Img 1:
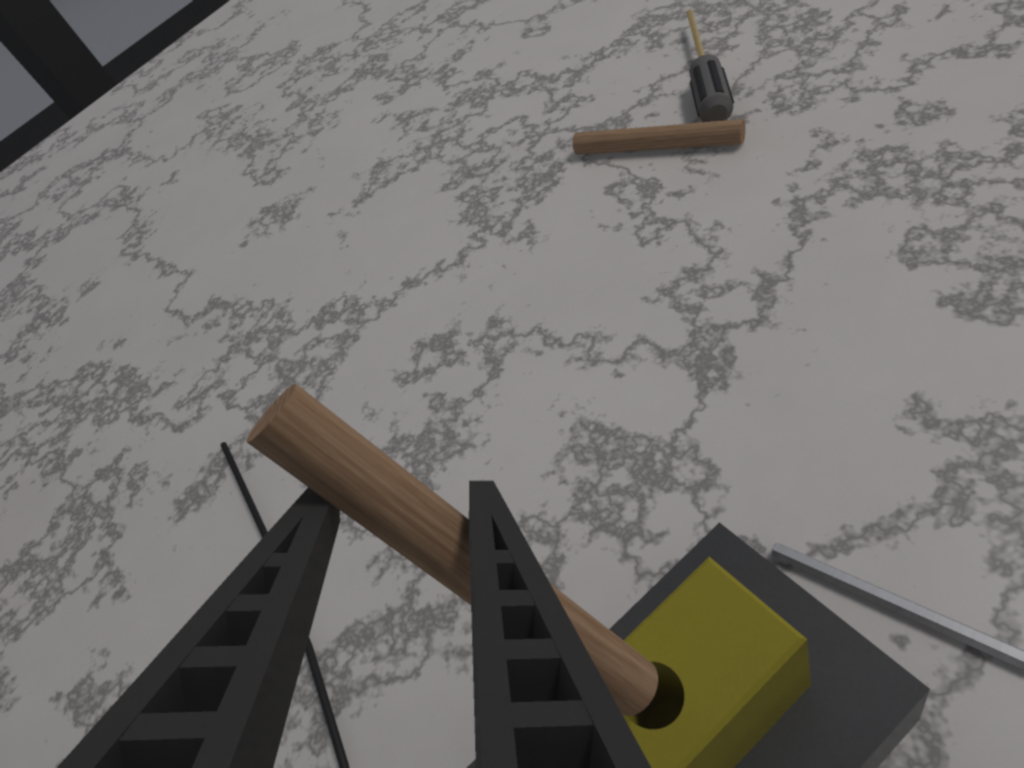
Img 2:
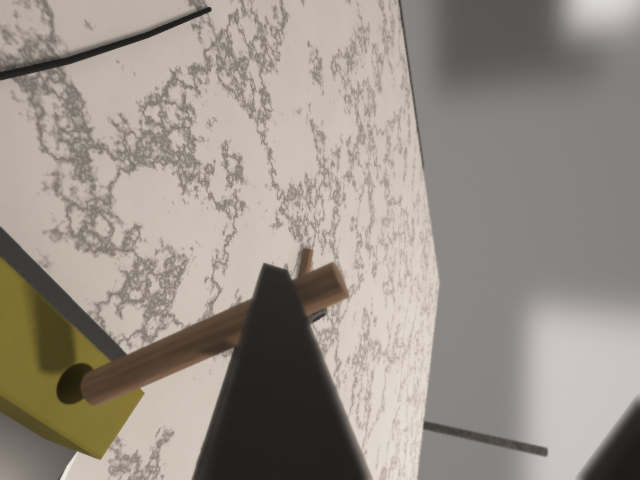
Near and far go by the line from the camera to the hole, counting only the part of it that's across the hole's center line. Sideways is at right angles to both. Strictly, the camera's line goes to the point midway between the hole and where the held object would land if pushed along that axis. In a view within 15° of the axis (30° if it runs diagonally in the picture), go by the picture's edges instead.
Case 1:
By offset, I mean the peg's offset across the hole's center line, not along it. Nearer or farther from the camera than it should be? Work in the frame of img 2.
nearer
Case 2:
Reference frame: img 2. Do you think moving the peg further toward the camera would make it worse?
Yes
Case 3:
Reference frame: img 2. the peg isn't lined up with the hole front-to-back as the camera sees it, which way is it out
forward, toward the camera
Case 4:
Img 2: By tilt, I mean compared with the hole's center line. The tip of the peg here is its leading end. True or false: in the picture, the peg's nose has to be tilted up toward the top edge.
True
